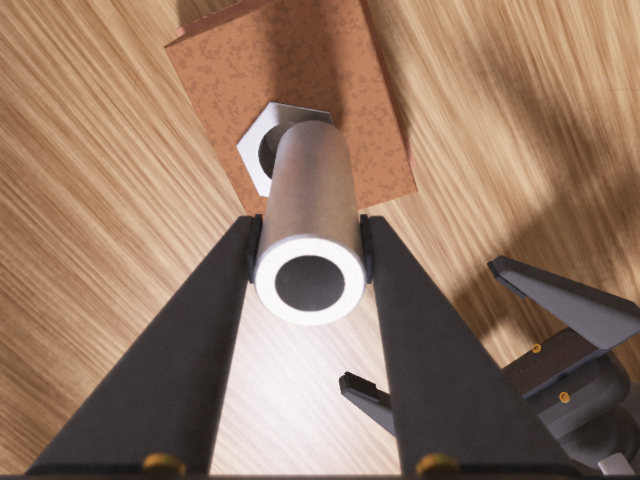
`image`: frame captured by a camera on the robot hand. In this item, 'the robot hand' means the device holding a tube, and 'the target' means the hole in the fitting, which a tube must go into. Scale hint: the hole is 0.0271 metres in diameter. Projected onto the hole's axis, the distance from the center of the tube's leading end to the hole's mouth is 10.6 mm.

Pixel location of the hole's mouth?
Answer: (292, 156)
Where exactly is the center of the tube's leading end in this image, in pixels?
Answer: (313, 155)
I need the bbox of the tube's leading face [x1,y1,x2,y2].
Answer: [277, 120, 349, 188]
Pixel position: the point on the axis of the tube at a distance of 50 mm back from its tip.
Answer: (311, 223)
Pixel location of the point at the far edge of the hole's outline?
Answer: (287, 187)
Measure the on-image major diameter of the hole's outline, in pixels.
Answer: 70 px
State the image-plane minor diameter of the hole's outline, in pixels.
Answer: 65 px
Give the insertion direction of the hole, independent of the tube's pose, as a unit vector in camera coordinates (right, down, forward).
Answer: [0.03, -0.50, 0.86]
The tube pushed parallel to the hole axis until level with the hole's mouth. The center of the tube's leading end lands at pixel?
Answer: (314, 145)
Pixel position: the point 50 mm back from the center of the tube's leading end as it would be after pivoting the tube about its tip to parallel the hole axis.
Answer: (305, 220)
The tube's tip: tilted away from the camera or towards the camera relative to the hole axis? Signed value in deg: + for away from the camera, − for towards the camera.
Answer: -1
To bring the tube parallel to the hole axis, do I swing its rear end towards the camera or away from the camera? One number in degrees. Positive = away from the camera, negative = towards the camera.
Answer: -1
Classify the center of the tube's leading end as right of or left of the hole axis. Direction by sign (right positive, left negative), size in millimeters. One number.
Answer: 7.6
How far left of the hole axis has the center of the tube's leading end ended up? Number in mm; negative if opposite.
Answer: -7.6
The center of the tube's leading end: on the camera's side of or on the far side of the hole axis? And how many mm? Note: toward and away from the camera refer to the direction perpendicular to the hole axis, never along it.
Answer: Camera's side, 5.7 mm
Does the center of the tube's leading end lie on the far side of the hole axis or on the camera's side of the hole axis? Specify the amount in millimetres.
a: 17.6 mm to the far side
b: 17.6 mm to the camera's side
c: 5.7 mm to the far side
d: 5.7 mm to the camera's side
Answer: d
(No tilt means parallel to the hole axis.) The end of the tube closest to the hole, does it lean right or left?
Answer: It leans left.
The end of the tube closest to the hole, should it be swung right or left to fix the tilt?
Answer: It should be swung right.
